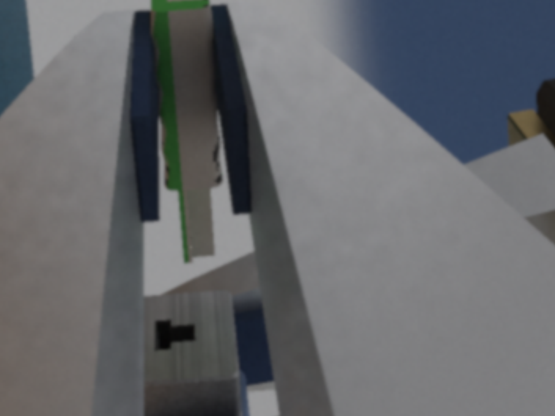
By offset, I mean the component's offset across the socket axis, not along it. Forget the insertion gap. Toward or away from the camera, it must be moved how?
Toward the camera

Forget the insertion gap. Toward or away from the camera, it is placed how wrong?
Too far away from the camera

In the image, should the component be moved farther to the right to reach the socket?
No

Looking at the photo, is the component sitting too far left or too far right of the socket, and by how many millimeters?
Too far right, 4.7 mm

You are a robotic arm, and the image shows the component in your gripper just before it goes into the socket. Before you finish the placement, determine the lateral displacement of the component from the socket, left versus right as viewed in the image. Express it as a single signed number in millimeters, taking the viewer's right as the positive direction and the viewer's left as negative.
+4.7 mm
